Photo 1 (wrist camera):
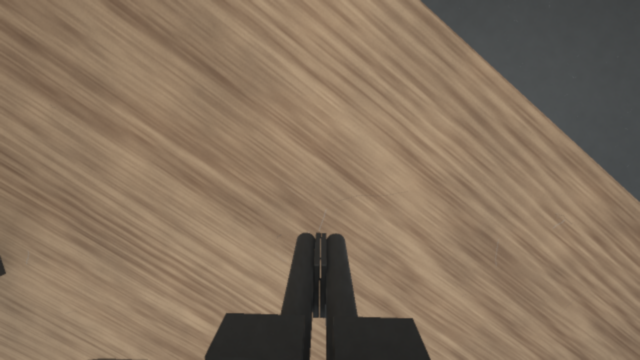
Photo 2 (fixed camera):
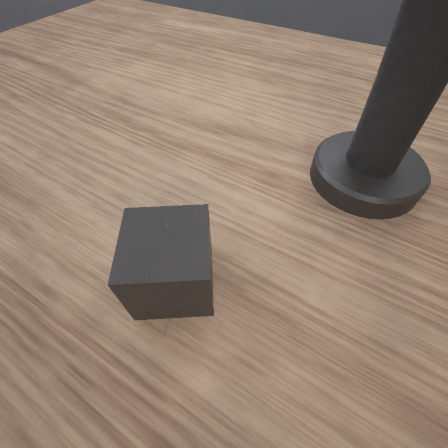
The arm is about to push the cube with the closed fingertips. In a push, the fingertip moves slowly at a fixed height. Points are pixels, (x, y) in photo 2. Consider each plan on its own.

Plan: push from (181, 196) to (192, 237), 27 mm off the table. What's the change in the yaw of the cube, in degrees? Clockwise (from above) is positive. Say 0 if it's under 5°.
14

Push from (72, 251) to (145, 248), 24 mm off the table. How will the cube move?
It slides, and turns clockwise by about 10° (seen from above).

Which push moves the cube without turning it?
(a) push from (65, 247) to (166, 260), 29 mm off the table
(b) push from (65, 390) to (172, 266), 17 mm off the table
(a)

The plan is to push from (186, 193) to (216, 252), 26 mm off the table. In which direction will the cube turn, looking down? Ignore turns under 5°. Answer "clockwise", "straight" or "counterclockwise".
clockwise
